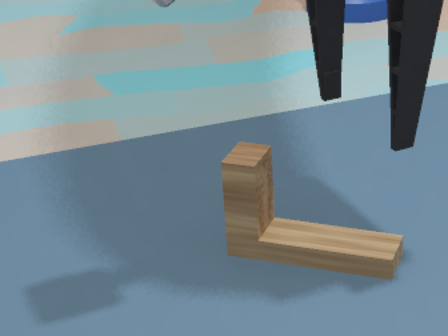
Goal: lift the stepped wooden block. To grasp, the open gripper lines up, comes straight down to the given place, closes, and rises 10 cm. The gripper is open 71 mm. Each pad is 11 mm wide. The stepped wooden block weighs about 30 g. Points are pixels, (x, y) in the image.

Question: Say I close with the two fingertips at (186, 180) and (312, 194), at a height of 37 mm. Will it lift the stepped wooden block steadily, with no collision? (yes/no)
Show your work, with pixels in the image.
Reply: Way in: clear.
The fingers overlap it by 20 mm from their tips.
Width at the pads: 18 mm
Once gripped, the pads press on it head-on.
Weight: about 30 g
Center of mass: (287, 222), 21 mm horizontally from the middle of where it's gripped
The pads can hold that.
Answer: yes
